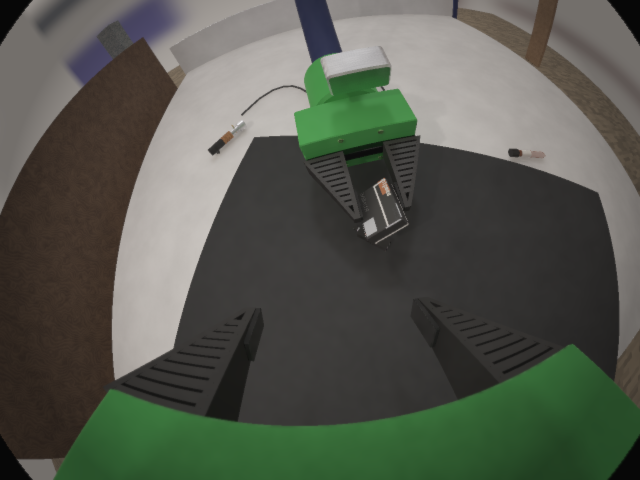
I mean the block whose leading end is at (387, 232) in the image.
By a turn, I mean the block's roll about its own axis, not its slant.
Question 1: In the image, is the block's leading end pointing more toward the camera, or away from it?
Toward
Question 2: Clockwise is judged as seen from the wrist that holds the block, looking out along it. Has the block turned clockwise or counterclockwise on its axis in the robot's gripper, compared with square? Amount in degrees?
30° clockwise
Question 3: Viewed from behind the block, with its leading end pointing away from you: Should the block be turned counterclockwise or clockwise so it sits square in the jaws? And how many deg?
30° counterclockwise
